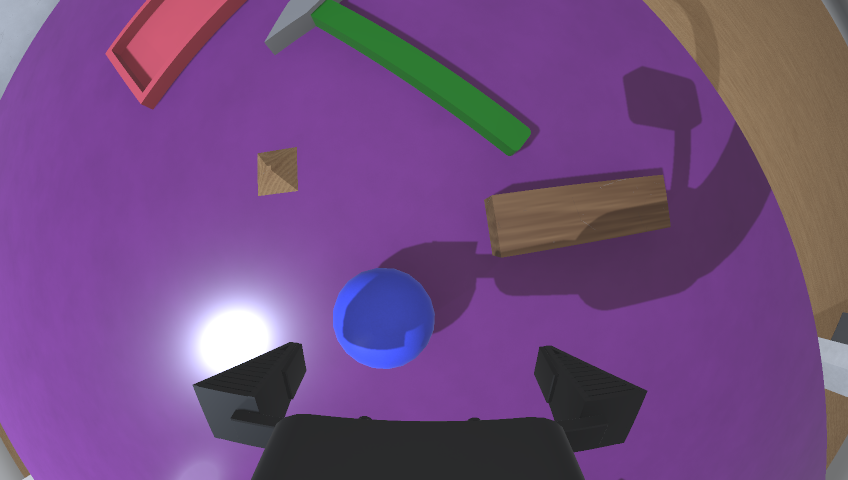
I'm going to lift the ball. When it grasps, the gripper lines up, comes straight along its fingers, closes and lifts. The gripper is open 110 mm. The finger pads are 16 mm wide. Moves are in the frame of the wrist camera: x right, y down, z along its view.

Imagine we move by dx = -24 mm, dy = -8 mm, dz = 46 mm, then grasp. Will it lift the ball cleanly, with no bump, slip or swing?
Yes

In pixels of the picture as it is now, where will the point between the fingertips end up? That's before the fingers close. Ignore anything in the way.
(380, 322)

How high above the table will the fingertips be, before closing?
35 mm
